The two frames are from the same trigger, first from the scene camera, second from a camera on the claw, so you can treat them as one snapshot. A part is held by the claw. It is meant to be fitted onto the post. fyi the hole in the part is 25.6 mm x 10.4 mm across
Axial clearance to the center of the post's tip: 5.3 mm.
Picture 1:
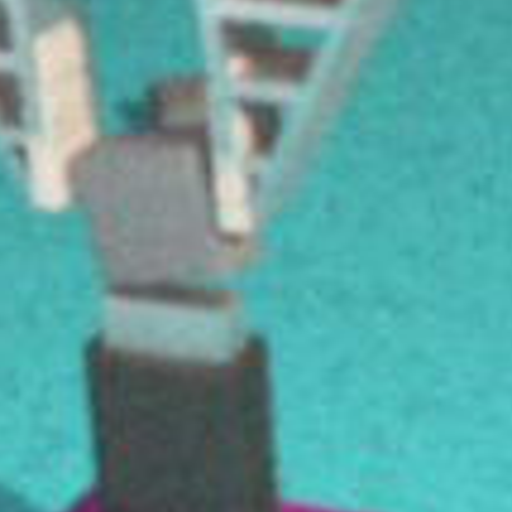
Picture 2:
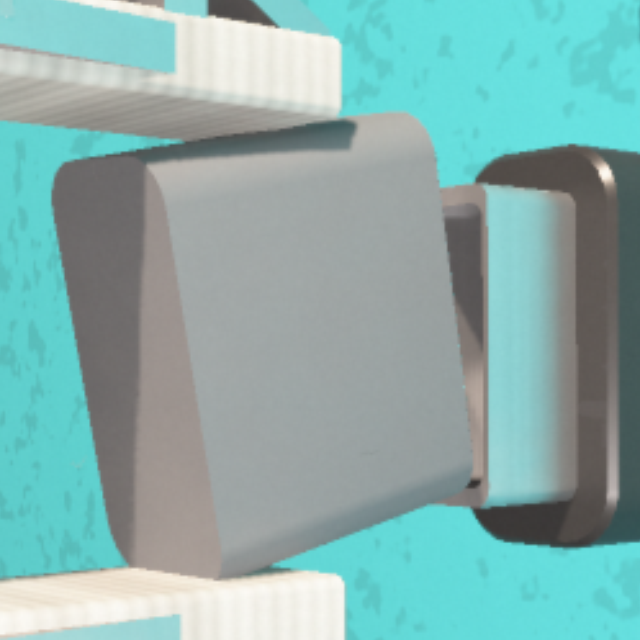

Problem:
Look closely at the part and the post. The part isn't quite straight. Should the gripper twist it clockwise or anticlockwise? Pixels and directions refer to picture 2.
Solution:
anticlockwise
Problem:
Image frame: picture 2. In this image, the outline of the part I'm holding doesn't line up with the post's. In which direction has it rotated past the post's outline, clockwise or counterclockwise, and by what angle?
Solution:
Clockwise, 4°.
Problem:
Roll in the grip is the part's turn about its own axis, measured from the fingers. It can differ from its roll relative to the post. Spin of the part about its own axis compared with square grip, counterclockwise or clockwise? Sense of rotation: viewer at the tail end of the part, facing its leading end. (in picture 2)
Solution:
Clockwise
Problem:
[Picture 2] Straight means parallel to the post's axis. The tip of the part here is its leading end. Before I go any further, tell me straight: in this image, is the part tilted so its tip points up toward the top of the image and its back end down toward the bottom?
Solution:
Yes
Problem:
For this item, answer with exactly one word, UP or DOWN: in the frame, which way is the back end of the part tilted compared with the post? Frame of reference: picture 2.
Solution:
DOWN
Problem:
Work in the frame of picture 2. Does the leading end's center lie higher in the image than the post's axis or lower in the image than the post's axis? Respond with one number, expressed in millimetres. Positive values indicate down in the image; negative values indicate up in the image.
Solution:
-3.0
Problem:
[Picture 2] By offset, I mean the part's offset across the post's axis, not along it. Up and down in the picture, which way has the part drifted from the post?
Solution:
Up
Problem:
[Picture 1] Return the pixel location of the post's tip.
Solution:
(170, 292)
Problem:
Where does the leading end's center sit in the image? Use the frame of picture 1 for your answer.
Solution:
(183, 267)
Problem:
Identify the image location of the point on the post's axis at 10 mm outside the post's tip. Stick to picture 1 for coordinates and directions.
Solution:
(166, 240)
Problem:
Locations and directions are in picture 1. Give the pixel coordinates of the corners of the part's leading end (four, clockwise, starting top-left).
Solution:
(95, 287), (137, 257), (271, 247), (231, 277)
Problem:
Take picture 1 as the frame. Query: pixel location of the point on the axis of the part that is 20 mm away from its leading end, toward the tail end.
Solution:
(152, 160)
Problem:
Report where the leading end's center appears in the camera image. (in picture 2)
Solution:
(394, 306)
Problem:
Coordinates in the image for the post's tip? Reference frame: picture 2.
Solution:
(444, 346)
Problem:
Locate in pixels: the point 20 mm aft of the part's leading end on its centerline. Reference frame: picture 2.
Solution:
(179, 363)
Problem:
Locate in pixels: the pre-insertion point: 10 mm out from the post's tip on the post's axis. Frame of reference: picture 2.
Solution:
(345, 345)
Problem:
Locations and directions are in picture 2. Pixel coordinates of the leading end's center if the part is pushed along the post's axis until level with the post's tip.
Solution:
(445, 308)
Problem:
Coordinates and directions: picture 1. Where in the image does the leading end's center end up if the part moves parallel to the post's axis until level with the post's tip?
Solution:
(185, 295)
